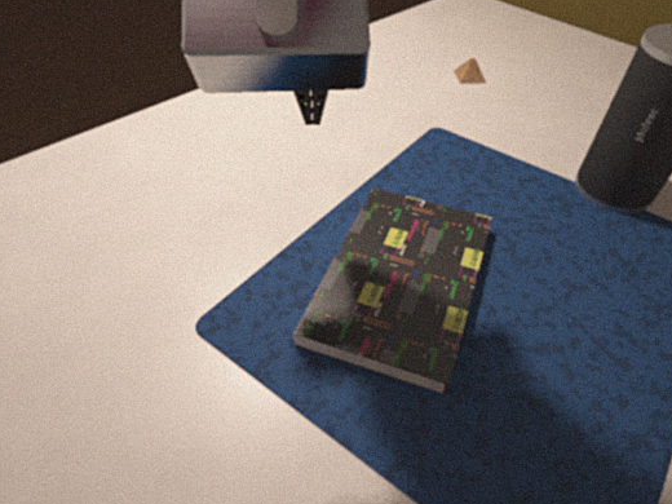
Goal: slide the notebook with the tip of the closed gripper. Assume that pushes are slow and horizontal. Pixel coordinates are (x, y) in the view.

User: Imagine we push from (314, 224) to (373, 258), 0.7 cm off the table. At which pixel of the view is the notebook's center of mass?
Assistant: (403, 274)

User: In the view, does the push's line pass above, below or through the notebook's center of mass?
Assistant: Through it

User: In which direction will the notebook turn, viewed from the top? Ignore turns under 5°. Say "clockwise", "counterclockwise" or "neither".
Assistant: neither
